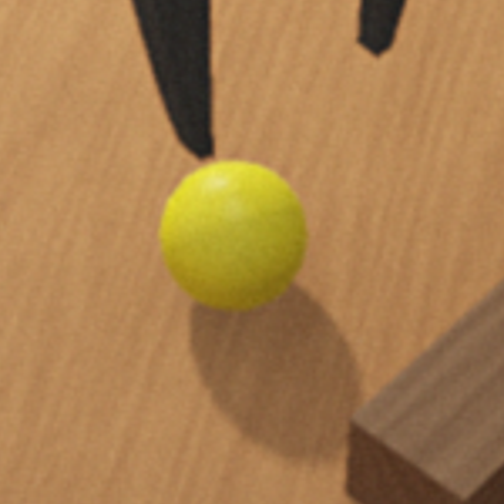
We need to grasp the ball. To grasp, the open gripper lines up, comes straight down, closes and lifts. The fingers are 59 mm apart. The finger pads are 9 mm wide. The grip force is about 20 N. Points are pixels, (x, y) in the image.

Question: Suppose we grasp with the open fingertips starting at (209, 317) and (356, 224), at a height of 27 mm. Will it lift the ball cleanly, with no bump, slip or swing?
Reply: No.
